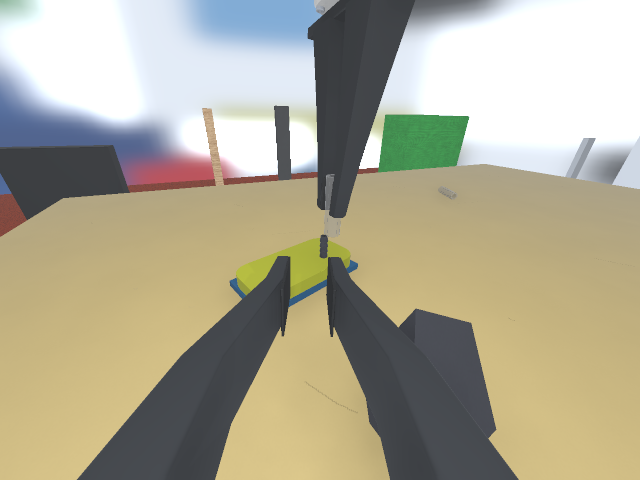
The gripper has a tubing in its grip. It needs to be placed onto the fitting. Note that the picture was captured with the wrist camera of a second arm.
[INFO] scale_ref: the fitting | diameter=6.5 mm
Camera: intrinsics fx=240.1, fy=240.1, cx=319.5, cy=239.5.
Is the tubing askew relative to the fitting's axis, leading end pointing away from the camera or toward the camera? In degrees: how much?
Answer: 1° away

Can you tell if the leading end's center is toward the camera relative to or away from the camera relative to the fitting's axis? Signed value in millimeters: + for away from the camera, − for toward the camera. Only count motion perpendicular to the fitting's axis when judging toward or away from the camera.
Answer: -5.8

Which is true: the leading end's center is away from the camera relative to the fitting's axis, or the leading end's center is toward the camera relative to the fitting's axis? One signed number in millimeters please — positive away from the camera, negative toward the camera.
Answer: -5.8

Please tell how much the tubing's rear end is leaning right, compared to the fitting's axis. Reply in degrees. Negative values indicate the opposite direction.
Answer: 0

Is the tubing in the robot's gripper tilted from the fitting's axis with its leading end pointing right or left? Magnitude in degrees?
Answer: 0°

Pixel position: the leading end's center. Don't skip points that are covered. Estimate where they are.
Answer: [331, 234]

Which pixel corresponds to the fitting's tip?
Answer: [324, 235]

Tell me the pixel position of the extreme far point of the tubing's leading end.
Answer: [331, 230]

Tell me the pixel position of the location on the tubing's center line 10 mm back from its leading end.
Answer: [332, 221]

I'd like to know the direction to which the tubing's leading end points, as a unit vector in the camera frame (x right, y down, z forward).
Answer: [-0.02, 0.89, 0.46]

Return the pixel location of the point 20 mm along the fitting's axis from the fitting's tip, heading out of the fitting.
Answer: [324, 210]

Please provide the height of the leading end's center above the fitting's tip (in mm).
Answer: 4.5

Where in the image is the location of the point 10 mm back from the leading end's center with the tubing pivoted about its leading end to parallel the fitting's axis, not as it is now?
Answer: [332, 221]

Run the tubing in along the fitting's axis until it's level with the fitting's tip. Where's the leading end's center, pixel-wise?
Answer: [331, 239]

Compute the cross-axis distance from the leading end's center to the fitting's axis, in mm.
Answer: 8.1
